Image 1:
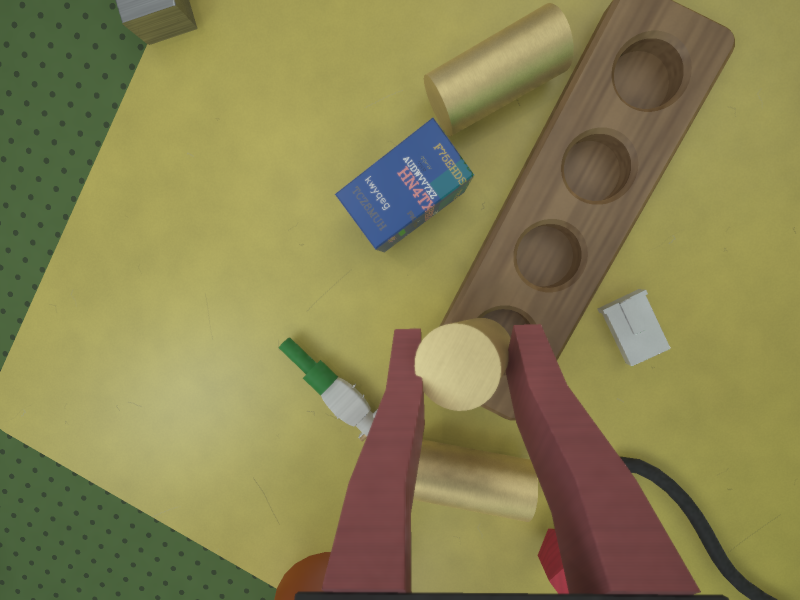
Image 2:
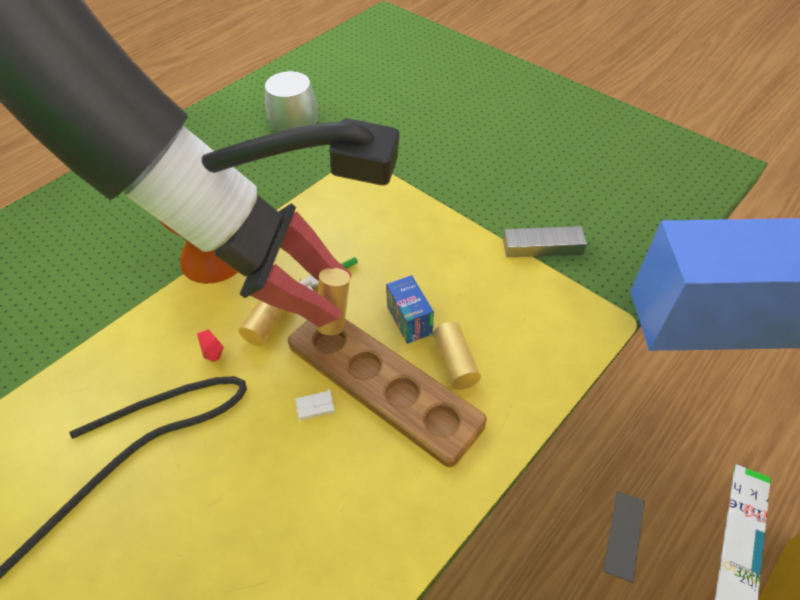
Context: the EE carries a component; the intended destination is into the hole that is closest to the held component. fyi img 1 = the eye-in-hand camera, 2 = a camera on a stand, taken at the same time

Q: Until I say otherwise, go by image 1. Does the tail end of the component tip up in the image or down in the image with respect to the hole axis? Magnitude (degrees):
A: up, 6 degrees
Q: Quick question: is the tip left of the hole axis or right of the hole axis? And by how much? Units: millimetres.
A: left, 10.2 mm
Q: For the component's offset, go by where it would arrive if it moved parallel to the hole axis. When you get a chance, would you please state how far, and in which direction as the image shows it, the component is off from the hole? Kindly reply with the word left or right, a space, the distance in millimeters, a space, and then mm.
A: left 10.2 mm
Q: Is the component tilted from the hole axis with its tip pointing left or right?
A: right
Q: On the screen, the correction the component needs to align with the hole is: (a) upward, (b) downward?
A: (a) upward
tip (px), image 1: (481, 347)
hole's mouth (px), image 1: (503, 340)
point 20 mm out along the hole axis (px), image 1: (515, 351)
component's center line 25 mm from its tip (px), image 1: (471, 355)
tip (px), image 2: (329, 325)
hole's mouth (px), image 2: (329, 339)
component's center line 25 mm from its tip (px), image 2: (332, 302)
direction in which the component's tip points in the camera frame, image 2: [-0.14, 0.79, 0.59]
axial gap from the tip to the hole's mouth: 4.9 mm
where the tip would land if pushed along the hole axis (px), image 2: (330, 329)
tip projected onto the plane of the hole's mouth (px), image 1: (479, 345)
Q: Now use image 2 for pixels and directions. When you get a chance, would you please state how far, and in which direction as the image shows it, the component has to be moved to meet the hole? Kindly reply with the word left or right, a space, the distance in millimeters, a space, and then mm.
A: left 2.4 mm
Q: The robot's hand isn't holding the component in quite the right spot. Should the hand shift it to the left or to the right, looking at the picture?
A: It should shift it to the left.
